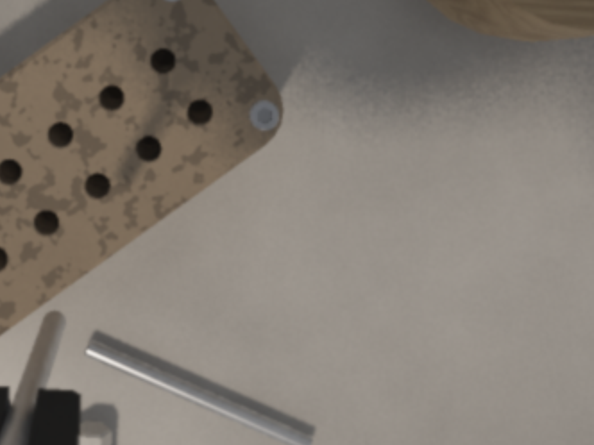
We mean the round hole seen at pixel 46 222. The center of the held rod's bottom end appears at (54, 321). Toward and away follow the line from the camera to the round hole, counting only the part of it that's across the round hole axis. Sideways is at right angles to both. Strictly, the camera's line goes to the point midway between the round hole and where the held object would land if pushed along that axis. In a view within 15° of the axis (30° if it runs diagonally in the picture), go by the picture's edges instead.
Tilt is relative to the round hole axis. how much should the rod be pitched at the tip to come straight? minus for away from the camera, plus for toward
-3°
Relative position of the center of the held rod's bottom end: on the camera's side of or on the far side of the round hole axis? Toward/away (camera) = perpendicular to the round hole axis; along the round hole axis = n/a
Far side
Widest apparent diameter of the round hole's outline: 26 px
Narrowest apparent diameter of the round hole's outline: 25 px
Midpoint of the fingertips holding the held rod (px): (24, 397)
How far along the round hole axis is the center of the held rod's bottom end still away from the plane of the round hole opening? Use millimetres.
Can't tell exactly from nearly end-on: probably 13 to 36 mm. A look from the side would help.
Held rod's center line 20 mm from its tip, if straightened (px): (39, 362)
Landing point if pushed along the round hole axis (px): (72, 272)
